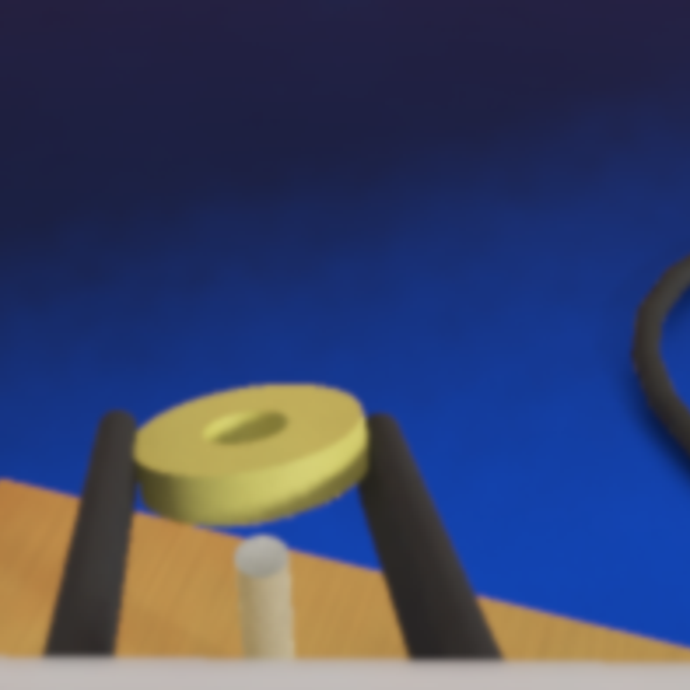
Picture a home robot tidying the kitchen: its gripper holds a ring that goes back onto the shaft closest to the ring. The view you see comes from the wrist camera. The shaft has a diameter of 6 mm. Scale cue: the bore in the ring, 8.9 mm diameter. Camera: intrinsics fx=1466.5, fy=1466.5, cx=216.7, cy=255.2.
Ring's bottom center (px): [254, 476]
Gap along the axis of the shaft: 15.3 mm
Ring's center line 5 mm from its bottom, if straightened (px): [252, 441]
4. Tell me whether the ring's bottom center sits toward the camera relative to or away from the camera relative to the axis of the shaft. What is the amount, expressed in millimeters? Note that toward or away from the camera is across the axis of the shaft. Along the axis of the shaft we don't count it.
2.6 mm toward
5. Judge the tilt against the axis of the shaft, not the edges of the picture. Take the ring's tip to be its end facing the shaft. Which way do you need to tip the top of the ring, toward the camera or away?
toward
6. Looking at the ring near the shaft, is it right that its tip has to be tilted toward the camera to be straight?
No
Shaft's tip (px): [261, 556]
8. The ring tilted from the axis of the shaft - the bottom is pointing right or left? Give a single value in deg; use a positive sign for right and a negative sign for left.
5
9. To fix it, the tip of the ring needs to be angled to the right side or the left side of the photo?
It needs to be angled to the left side.
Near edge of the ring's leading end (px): [252, 525]
